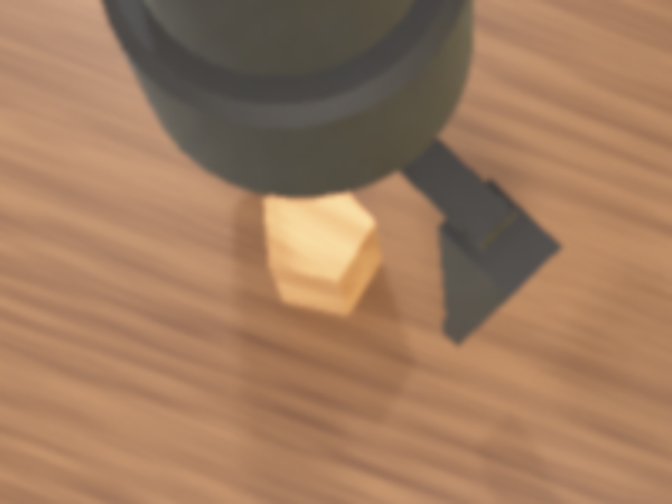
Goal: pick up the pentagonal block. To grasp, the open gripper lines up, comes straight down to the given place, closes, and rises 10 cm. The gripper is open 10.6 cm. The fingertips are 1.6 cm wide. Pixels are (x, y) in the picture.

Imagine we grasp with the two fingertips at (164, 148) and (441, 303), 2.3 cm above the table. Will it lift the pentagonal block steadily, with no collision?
Yes
